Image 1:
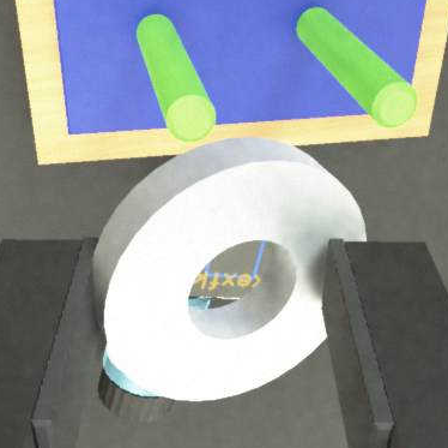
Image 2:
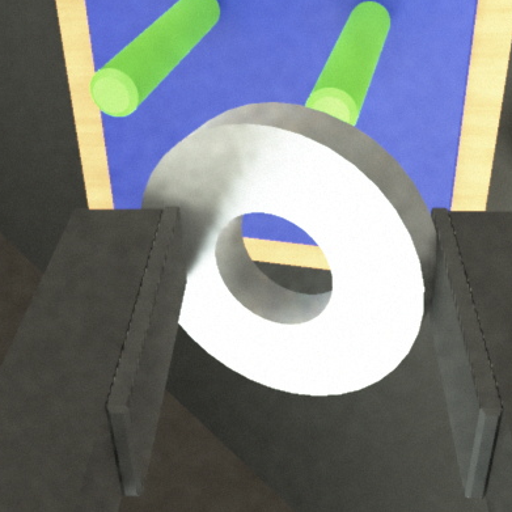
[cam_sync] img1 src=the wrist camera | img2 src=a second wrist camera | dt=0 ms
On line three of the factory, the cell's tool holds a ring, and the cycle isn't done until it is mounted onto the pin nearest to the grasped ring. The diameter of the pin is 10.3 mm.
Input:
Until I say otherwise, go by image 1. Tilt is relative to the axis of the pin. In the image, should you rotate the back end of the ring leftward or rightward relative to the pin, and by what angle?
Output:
Leftward, 11°

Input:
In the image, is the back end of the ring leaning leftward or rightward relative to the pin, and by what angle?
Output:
Rightward, 11°

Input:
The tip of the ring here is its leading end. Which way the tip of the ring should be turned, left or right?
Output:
It should be turned to the right.

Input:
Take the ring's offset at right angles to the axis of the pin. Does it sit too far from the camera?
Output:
Yes.

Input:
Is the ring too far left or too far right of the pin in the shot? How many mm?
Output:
Left, 4.0 mm

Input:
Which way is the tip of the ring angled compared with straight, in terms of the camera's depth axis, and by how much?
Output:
Toward the camera, 5°

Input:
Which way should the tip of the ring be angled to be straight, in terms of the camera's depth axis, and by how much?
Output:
Away from the camera, 5°

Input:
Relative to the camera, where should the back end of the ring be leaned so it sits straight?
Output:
Toward the camera
